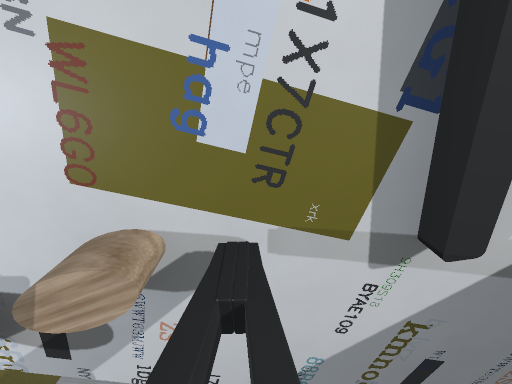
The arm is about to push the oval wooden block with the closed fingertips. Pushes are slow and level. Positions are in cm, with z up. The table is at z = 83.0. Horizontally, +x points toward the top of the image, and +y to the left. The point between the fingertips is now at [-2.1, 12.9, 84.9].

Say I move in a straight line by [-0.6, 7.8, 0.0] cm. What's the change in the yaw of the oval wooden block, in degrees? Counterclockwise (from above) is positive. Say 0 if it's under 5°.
13
